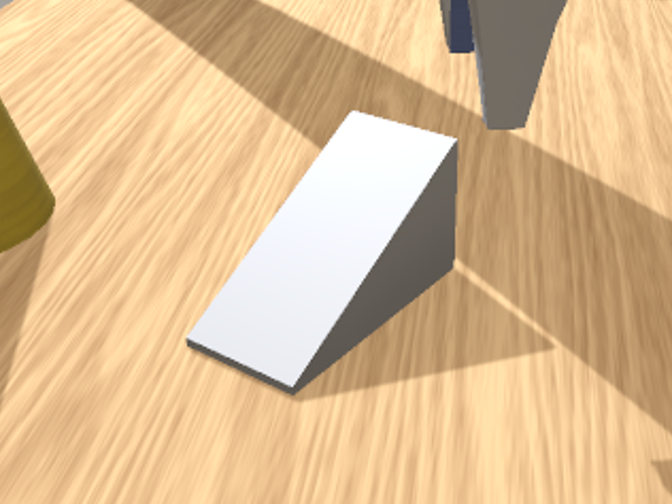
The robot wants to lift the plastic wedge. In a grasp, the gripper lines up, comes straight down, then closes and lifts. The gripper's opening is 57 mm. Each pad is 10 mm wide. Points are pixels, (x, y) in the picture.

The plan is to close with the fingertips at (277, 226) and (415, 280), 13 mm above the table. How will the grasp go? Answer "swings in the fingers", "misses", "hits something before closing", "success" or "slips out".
success
